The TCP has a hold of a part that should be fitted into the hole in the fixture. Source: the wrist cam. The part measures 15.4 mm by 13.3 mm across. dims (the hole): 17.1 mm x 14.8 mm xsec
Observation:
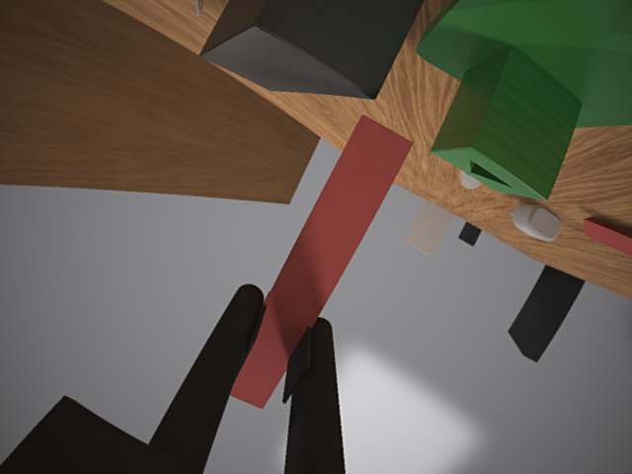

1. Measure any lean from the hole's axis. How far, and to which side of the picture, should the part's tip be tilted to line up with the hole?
2° to the left
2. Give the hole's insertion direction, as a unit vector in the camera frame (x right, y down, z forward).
[0.43, -0.88, -0.20]
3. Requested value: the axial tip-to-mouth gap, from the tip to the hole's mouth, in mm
3.7 mm
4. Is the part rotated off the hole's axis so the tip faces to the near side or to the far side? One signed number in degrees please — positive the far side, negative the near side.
1
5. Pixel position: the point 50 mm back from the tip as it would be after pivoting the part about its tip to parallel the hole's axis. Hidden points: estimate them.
(306, 289)
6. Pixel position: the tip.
(385, 130)
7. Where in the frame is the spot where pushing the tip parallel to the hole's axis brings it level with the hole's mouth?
(390, 118)
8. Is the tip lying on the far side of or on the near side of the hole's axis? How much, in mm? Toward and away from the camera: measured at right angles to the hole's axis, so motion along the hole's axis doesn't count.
Near side, 10.2 mm
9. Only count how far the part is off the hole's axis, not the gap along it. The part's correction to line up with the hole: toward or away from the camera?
Away
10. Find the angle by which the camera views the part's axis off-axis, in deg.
79 deg
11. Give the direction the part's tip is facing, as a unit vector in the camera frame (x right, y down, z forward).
[0.46, -0.87, -0.19]
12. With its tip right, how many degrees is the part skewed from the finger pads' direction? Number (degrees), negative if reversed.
0
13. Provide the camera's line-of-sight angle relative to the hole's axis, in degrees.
79 deg
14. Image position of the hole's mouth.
(484, 173)
